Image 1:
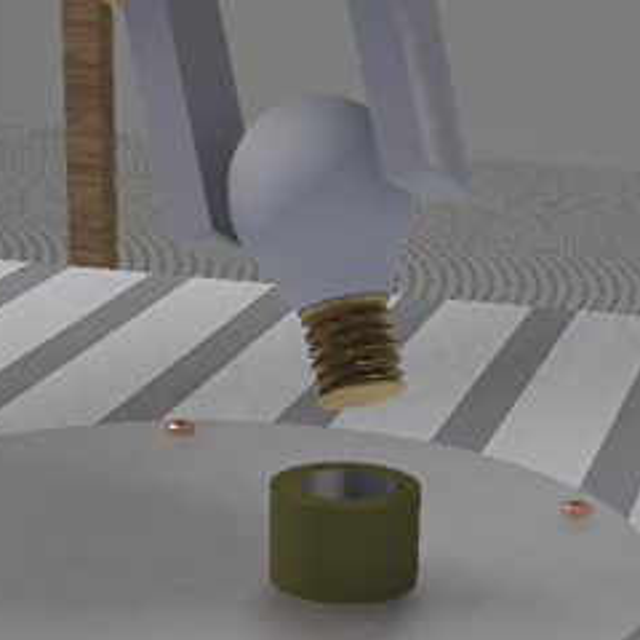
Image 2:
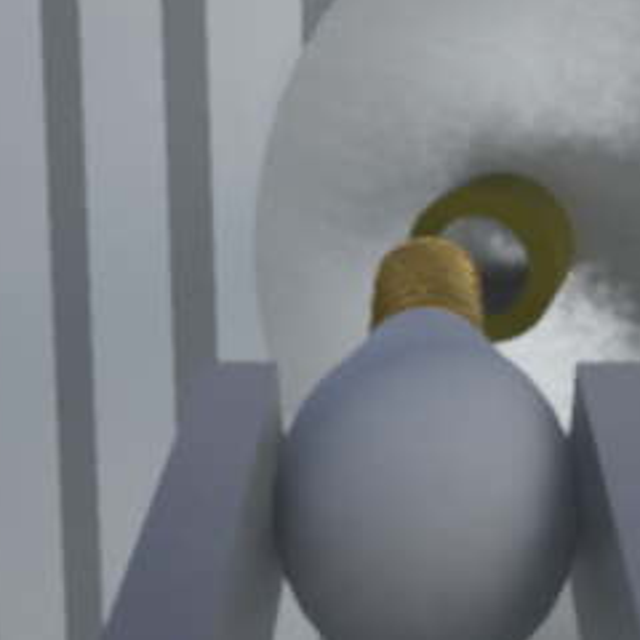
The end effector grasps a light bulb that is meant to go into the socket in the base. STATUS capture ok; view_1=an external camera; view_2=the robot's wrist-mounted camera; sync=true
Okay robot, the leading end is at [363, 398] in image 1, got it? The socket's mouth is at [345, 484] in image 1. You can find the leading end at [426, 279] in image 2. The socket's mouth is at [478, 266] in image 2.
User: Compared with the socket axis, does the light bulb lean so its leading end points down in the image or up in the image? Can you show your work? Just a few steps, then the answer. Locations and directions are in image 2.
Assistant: Leading end at [426, 279]
30 mm back along its center line: [426, 482]
If it were straight, that would be at [314, 372]
The difference has a component of 110.3 px down in the image
At about 10.46 px/mm, that's 110.3 / 10.46 = 10.5 mm
Its rear end leans asin(10.5 / 30) = 20° that way, so its leading end points up in the image
=> Up
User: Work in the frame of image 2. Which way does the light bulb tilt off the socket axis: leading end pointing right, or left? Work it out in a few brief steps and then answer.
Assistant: Leading end at [426, 279]
30 mm back along its center line: [426, 482]
If it were straight, that would be at [314, 372]
The difference has a component of 97.3 px right
At about 9.92 px/mm, that's 97.3 / 9.92 = 9.8 mm
Its rear end leans asin(9.8 / 30) = 19° that way, so its leading end points left
=> Left
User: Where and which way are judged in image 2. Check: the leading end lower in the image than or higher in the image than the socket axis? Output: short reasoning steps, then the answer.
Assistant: Leading end at [426, 279], socket at [478, 266]
Gap along the axis ≈ 14.1 mm
Pushed straight in, it lands at [459, 251]
Its miss has a component of 13.0 px up in the image
Scale that way ≈ 6.7 px/mm
Offset = 13.0 / 6.7 = 1.9 mm
=> Higher
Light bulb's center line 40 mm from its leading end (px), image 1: [309, 133]
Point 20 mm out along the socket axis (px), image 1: [348, 354]
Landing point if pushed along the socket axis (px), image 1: [360, 490]
